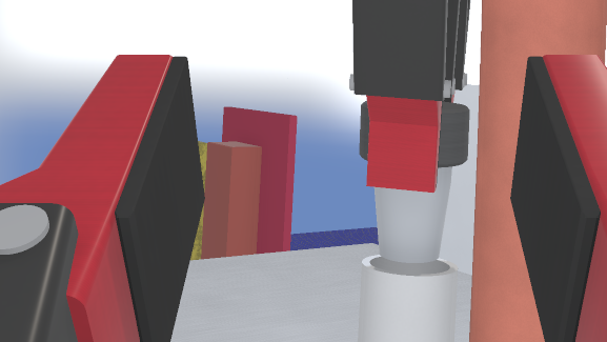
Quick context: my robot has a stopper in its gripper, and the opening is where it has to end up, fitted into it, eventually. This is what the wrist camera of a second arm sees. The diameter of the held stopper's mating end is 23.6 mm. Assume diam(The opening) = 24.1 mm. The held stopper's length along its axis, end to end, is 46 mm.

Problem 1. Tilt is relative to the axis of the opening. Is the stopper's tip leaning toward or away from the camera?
It's leaning away from the camera.
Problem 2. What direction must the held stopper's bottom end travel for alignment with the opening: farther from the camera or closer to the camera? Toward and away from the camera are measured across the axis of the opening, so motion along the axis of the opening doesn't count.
Closer
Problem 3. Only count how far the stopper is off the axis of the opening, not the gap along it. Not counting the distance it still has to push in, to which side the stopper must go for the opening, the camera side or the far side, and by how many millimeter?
To the camera side, 5 mm.
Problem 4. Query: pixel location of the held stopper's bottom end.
[409, 254]
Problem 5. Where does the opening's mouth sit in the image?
[409, 264]
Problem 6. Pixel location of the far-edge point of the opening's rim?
[410, 255]
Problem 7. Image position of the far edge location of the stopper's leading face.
[409, 246]
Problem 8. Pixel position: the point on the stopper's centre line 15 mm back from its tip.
[411, 205]
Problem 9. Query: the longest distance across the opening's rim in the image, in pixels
80 px
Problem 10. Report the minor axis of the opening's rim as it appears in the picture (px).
18 px
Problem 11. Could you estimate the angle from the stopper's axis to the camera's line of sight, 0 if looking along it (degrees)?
75°
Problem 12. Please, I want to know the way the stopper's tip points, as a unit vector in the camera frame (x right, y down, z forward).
[-0.04, 1.00, 0.04]
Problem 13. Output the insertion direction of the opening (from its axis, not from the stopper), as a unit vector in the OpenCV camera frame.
[-0.05, 1.00, -0.02]
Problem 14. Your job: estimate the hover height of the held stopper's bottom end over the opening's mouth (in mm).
2 mm
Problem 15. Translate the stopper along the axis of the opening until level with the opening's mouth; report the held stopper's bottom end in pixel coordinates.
[408, 260]
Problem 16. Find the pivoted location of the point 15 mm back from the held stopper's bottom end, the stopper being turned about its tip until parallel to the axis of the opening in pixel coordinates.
[411, 205]
